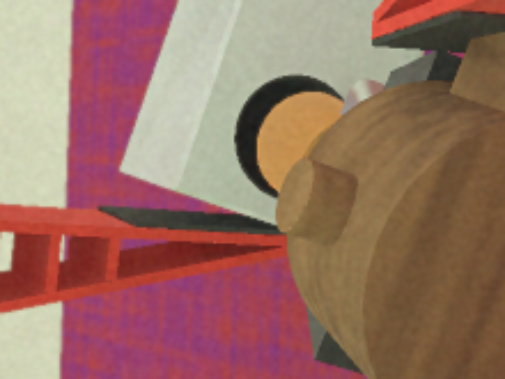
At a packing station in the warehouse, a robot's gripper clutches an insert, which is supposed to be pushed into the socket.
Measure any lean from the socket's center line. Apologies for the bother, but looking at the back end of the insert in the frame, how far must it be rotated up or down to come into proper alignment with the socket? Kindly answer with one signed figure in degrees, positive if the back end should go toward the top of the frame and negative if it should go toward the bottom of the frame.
+9°
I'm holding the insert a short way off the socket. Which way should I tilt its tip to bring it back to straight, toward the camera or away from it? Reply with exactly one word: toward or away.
away
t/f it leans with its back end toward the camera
false
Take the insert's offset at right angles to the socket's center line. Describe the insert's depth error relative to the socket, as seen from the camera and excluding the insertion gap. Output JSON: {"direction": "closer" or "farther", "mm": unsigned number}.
{"direction": "closer", "mm": 1.8}
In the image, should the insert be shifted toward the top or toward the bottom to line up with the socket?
Toward the top
